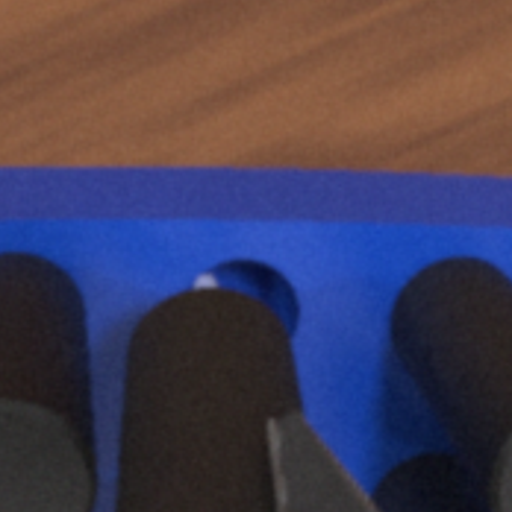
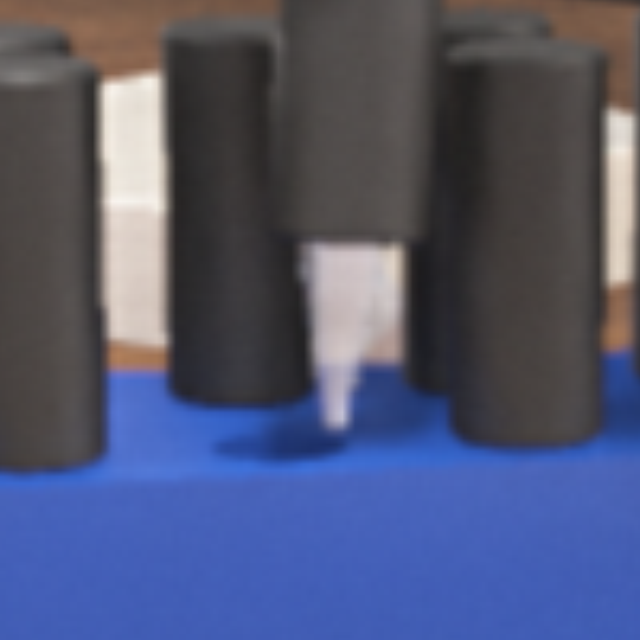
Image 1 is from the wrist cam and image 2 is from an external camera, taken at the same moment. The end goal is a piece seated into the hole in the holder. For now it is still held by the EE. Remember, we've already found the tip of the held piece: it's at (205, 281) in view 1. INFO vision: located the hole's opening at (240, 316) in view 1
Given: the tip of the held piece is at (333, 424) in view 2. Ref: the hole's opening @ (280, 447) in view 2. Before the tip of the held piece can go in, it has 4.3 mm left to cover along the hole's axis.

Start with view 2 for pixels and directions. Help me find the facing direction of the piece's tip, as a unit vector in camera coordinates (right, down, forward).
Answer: [-0.06, 0.97, 0.21]
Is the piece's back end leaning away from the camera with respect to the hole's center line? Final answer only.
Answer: Yes
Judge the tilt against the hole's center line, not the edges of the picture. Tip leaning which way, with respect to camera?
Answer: Toward the camera.
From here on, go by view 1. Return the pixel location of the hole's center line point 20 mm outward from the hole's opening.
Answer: (260, 370)
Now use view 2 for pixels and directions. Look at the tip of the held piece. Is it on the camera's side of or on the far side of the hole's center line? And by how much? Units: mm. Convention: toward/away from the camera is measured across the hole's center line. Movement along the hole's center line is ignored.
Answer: 6 mm to the camera's side
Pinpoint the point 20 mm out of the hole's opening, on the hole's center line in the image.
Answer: (278, 298)
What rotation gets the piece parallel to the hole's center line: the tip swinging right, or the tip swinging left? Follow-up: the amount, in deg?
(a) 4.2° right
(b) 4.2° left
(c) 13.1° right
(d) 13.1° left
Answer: a
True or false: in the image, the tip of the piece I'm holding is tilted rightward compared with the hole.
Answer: False
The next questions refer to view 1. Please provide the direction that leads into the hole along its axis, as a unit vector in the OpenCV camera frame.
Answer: [-0.09, -0.47, 0.88]
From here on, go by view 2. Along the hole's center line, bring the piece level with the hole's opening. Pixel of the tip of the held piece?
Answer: (333, 457)
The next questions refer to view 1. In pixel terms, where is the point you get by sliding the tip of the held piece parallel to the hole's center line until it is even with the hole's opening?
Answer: (202, 271)
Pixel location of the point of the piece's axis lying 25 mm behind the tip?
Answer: (209, 362)
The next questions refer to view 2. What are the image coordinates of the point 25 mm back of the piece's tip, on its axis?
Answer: (346, 233)
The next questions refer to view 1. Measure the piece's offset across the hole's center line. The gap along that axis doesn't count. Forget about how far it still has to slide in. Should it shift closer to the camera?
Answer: No
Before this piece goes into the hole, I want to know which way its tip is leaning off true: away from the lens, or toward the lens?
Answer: Toward the lens
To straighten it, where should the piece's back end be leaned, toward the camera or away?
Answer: It should be leaned toward the camera.
